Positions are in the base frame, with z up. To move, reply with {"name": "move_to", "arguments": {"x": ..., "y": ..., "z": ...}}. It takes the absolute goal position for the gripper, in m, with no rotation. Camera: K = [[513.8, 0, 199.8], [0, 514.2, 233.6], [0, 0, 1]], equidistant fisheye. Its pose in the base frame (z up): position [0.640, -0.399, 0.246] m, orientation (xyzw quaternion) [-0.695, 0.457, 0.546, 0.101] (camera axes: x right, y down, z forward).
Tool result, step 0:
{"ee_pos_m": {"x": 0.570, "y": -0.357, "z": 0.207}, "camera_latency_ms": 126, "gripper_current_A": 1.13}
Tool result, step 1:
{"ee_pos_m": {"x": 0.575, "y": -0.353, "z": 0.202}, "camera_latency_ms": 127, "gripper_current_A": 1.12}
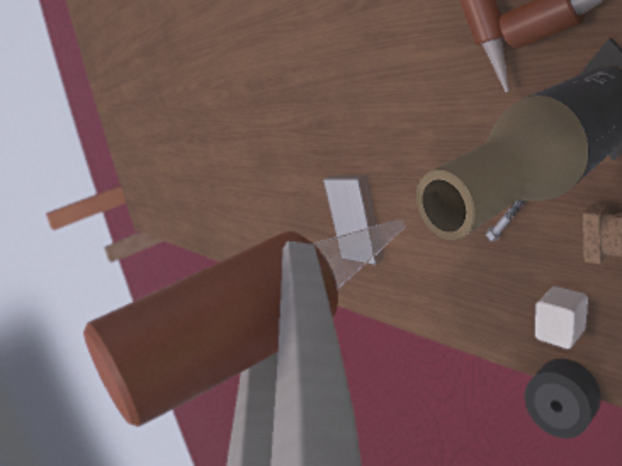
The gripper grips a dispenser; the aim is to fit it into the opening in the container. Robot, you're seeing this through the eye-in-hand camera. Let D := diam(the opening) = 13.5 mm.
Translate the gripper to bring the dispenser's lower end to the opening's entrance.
{"name": "move_to", "arguments": {"x": 0.569, "y": -0.350, "z": 0.180}}
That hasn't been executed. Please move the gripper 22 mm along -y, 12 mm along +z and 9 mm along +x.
{"name": "move_to", "arguments": {"x": 0.584, "y": -0.375, "z": 0.214}}
